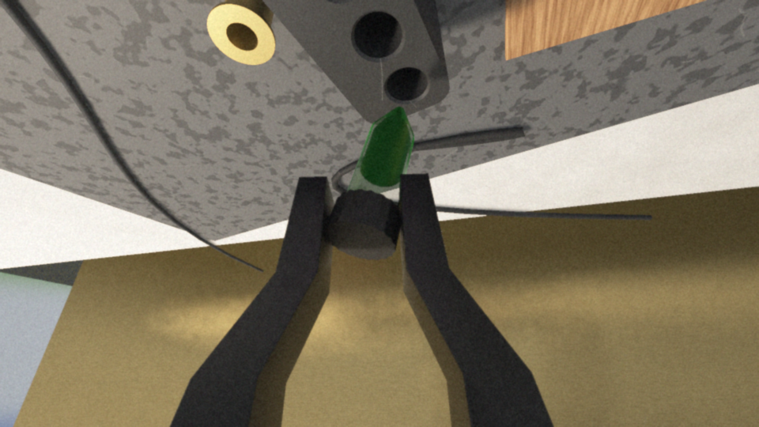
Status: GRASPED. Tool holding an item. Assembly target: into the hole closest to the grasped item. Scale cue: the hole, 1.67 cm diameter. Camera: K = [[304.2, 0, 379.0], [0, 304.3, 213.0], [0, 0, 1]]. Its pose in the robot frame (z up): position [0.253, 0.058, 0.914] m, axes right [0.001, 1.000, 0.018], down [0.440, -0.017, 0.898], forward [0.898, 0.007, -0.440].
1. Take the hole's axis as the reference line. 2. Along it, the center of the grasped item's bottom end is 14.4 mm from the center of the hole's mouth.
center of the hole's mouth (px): (407, 86)
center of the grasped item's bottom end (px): (399, 111)
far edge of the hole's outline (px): (408, 102)
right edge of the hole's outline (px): (427, 84)
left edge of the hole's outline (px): (386, 89)
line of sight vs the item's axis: 37.4 deg
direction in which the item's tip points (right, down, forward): [0.22, -0.80, 0.56]
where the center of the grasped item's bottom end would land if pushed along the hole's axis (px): (397, 84)
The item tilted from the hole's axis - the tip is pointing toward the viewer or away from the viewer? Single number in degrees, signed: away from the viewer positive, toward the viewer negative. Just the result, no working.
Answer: 10.4
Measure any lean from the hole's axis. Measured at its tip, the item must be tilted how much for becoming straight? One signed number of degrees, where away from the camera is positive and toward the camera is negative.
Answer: -10.4°
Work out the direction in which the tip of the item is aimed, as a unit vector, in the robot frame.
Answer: [0.15, 0.24, -0.96]
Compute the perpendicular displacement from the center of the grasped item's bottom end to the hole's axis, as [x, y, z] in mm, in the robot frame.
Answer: [1.4, 3.8, 0.0]
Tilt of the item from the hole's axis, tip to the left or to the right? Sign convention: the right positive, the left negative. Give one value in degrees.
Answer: 12.7
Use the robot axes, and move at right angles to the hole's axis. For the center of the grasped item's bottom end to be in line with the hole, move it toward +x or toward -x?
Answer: +x
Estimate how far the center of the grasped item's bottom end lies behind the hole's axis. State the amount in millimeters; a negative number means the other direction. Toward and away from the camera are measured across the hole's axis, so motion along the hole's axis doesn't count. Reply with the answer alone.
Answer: -1.9
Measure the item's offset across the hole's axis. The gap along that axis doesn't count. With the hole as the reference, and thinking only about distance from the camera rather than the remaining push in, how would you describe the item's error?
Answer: Closer to the camera than the target
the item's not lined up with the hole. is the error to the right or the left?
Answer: to the left
